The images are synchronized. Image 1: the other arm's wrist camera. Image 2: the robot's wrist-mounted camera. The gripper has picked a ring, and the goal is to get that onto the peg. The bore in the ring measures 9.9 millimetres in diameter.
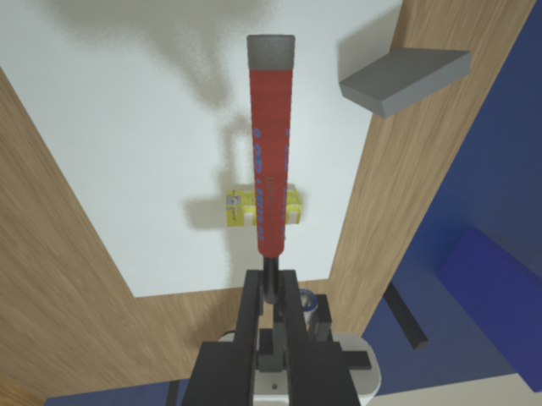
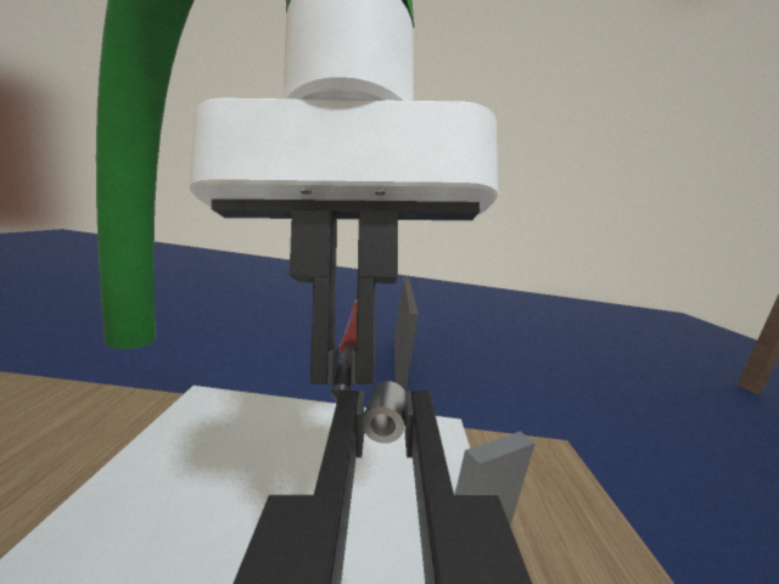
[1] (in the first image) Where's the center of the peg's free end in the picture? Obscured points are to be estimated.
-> (270, 299)
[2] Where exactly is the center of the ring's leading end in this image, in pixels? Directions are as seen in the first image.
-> (305, 299)
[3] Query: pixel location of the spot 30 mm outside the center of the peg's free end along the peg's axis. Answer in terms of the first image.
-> (270, 323)
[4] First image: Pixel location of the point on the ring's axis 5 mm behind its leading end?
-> (303, 303)
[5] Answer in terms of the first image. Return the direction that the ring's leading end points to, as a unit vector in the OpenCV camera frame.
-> [0.12, -0.80, -0.59]
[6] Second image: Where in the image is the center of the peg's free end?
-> (340, 394)
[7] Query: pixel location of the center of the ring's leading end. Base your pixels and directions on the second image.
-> (388, 397)
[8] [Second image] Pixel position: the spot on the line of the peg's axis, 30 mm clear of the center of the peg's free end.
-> (328, 441)
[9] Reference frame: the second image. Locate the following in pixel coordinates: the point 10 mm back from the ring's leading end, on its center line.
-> (385, 411)
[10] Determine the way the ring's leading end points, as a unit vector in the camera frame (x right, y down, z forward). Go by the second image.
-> [0.11, -0.26, 0.96]
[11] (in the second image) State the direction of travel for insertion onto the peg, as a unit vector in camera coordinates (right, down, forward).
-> [-0.01, -0.26, 0.97]
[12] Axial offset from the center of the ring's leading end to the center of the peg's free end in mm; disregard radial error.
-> 1.1 mm
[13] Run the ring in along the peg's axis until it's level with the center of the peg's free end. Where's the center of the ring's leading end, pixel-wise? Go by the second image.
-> (388, 396)
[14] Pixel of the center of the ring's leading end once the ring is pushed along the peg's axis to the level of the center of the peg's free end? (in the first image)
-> (305, 298)
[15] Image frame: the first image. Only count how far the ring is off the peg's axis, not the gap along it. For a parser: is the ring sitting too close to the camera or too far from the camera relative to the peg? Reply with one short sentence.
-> It is too far from the camera.
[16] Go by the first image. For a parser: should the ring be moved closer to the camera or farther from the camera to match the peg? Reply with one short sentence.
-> It should be moved closer to the camera.
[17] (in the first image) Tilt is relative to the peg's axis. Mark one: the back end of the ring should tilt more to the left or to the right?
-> right
